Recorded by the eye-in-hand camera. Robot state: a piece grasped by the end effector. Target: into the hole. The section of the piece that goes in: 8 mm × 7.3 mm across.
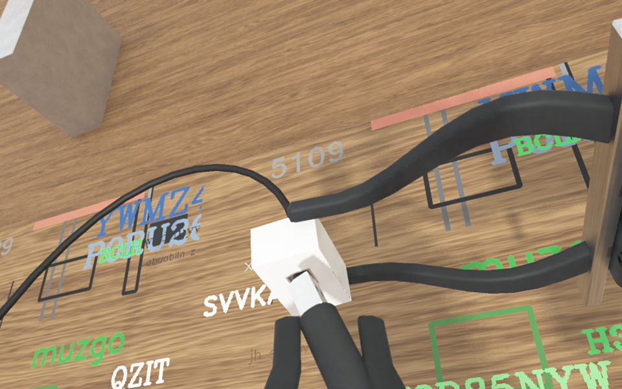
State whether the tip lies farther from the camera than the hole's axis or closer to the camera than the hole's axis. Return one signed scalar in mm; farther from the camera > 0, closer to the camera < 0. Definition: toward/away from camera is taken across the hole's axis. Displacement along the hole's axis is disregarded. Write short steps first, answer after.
Tip at [301, 283], hole at [301, 279]
Gap along the axis ≈ 15.4 mm
Pushed straight in, it lands at [297, 241]
Its miss has a component of 37.6 px closer to the camera
Scale that way ≈ 1.78 px/mm
Offset = 37.6 / 1.78 = 21.1 mm
Final answer: -21.1
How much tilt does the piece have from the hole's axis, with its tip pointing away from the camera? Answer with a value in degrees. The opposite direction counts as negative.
5
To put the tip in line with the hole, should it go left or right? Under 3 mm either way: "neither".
neither
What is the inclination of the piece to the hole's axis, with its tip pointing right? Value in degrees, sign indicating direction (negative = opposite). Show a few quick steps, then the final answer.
Tip at [301, 283]
30 mm back along its center line: [343, 370]
If it were straight, that would be at [311, 383]
The difference has a component of 33.4 px right
At about 3.93 px/mm, that's 33.4 / 3.93 = 8.5 mm
Its tail end leans asin(8.5 / 30) = 16° that way, so its tip points left
Final answer: -16
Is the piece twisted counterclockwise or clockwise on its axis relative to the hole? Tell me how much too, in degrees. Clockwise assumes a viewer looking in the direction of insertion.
5° counterclockwise
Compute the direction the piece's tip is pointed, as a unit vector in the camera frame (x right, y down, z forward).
[-0.37, -0.62, 0.70]
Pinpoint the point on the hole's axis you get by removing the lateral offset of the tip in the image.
[305, 319]
